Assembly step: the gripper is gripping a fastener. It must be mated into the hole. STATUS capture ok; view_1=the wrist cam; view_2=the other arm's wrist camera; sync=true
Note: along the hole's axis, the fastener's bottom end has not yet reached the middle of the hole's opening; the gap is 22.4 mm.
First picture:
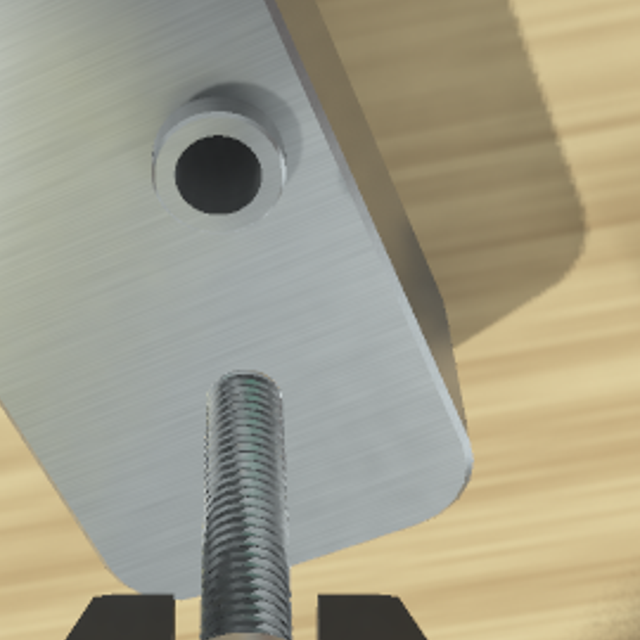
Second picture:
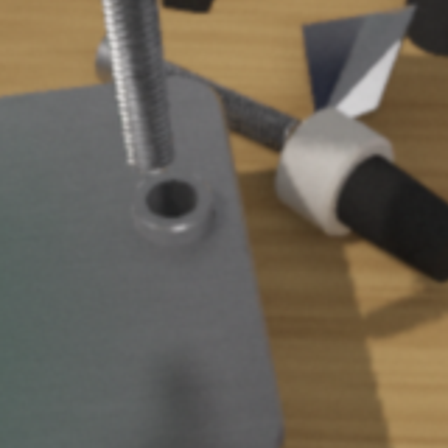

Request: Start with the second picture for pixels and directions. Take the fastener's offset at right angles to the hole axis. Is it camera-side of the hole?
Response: Yes.
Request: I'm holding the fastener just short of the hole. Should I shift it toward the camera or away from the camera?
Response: I should shift it away from the camera.
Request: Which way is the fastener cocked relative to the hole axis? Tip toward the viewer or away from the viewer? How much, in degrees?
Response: 0°
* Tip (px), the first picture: (244, 399)
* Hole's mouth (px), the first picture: (218, 175)
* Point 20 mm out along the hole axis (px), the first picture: (216, 270)
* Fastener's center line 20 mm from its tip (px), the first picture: (245, 523)
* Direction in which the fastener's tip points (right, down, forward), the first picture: [0.00, -0.62, 0.79]
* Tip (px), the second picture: (150, 157)
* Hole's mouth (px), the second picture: (172, 198)
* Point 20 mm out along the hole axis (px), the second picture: (161, 108)
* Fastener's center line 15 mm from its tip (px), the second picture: (140, 81)
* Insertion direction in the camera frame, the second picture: [0.01, 0.51, 0.86]
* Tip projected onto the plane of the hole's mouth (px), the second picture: (164, 258)
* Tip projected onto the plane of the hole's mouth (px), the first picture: (244, 286)
